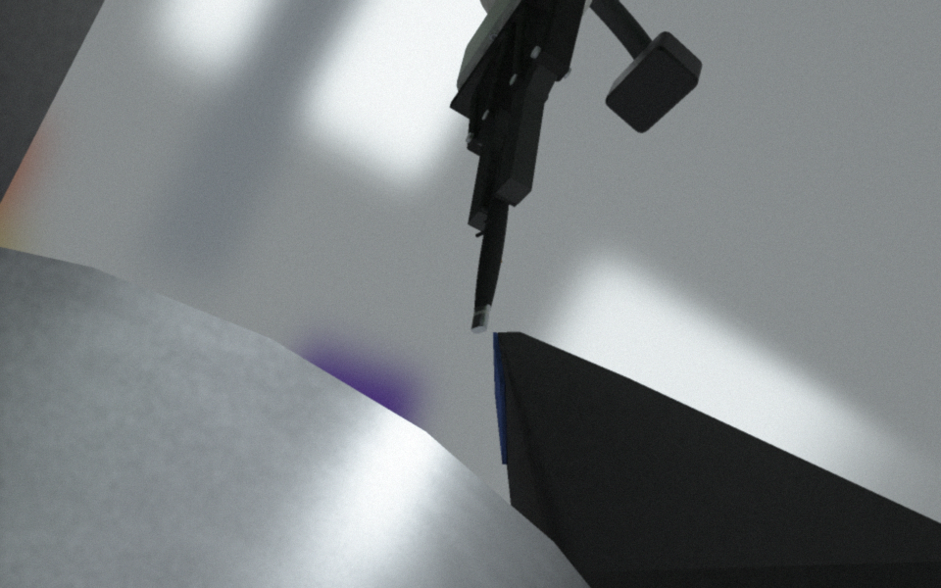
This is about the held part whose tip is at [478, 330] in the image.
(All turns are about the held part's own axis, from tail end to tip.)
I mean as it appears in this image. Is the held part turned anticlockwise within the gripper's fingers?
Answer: No

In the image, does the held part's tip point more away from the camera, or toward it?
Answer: Toward

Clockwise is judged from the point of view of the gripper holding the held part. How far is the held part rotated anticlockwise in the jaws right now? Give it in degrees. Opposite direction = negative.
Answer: 18

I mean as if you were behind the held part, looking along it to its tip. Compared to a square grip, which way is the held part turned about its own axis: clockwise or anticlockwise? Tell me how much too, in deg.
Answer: 18° anticlockwise

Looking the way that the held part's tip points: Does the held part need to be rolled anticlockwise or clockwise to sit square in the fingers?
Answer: Clockwise
